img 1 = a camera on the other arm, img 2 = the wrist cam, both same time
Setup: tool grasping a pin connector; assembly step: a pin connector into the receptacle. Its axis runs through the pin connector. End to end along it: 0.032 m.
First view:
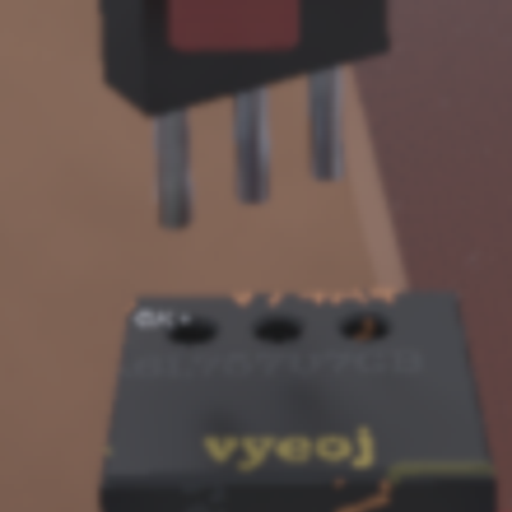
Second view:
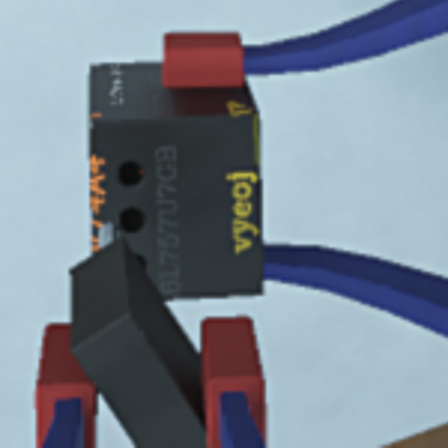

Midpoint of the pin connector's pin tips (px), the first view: [253, 197]
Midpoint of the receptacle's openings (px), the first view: [278, 328]
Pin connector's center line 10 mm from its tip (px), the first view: [249, 93]
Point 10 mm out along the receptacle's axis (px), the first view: [276, 224]
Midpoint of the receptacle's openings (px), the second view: [132, 222]
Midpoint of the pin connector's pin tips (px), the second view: [135, 273]
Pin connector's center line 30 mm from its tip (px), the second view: [150, 400]
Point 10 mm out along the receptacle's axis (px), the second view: [134, 252]
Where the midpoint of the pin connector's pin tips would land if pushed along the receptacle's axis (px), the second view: [133, 233]
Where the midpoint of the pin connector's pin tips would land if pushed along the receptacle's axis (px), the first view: [256, 329]
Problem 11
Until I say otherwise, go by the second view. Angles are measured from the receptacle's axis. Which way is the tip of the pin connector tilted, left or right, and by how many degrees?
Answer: Left, 1.7 degrees
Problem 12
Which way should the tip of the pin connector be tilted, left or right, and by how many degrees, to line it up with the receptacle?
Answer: Right, 1.7 degrees
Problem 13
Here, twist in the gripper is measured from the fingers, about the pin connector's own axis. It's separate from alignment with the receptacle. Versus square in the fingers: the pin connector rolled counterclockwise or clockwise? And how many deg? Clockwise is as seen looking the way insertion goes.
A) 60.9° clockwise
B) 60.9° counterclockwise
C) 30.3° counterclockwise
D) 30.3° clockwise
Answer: C
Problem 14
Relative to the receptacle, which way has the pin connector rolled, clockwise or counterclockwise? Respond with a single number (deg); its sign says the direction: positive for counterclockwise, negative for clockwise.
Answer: 30.4
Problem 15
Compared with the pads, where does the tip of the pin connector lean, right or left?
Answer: Left
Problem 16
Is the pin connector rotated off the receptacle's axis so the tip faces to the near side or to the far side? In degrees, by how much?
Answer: Near side, 0.8°
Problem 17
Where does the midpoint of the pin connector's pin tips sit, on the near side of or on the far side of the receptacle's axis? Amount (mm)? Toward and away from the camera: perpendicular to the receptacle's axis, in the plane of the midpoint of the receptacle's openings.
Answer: Far side, 2 mm
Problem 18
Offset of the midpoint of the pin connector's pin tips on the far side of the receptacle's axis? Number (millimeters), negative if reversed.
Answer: 2
